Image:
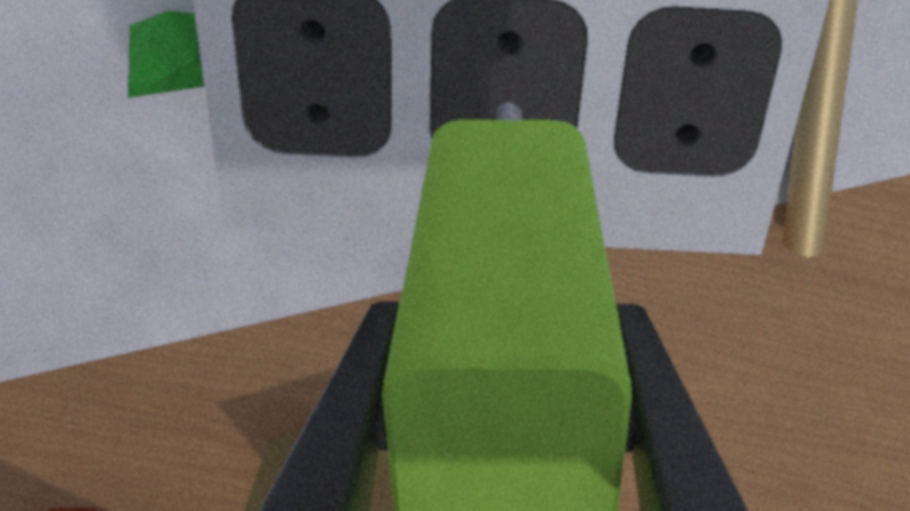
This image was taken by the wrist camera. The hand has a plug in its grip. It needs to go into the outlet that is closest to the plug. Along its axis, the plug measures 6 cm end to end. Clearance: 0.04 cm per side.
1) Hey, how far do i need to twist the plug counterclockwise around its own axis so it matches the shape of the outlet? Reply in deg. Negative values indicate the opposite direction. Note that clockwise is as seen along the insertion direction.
-3
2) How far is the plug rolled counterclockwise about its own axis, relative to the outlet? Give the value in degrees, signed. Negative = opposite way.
3
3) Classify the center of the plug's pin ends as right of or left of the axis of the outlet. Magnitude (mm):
Right, 0.4 mm
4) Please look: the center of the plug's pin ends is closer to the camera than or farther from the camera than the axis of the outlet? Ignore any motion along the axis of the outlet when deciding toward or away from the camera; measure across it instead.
Farther
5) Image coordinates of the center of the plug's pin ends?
x=508, y=160
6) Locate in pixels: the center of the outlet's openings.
x=506, y=85
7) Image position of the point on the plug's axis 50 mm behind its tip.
x=506, y=407
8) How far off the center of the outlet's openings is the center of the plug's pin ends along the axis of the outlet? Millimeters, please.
26.5 mm
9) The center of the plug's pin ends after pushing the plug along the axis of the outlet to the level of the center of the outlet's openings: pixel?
x=508, y=91
